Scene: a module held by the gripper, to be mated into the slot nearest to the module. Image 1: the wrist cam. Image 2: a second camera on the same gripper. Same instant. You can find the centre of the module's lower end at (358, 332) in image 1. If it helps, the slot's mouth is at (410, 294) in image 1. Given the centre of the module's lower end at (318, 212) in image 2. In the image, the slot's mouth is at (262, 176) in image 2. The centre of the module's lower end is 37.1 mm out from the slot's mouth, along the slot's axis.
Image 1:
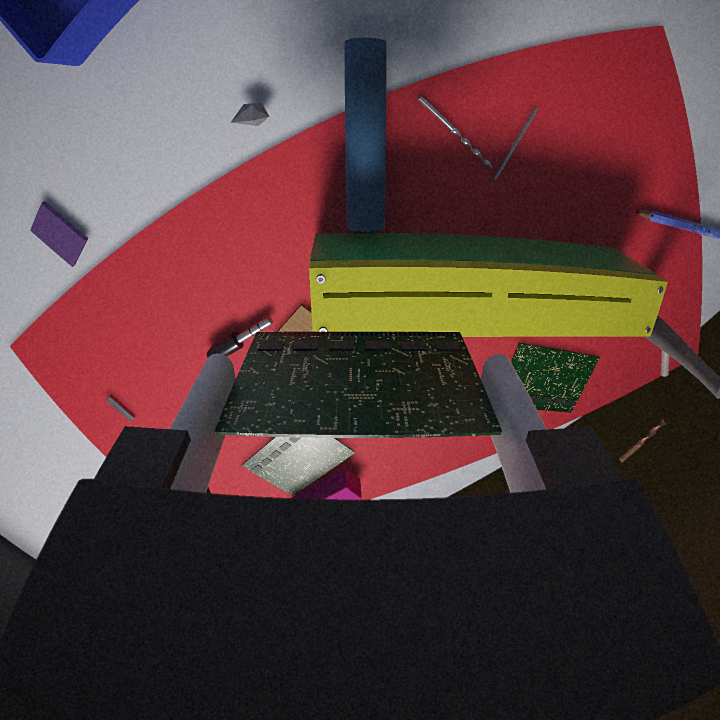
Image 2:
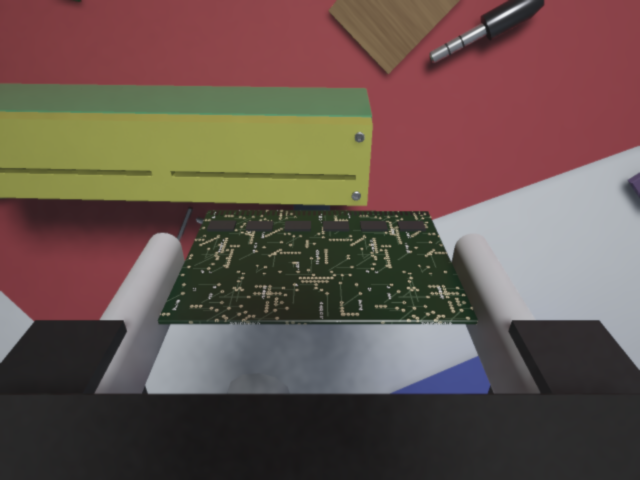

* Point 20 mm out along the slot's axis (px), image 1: (417, 311)
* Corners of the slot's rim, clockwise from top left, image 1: (325, 292), (490, 292), (490, 297), (325, 297)
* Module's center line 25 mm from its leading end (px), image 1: (358, 365)
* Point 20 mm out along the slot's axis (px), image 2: (255, 194)
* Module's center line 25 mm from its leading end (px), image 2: (318, 246)
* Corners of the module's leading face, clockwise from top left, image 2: (213, 210), (422, 210), (422, 214), (214, 213)
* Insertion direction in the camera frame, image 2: [0.04, -0.54, 0.84]
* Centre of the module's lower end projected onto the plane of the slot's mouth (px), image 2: (321, 174)
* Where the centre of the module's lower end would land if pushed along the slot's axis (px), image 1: (354, 297)
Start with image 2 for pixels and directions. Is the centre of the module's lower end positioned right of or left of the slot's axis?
Right
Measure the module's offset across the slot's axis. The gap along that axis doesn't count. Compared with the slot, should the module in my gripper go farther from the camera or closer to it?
It should go farther from the camera.
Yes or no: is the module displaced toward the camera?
Yes
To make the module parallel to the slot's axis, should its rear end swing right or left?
Left
